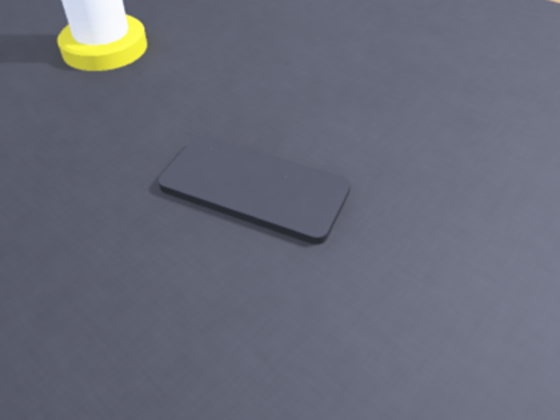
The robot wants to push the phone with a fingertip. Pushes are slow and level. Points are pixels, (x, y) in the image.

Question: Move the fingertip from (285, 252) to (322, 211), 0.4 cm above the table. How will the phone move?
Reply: It slides, and turns counterclockwise by about 25° (seen from above).
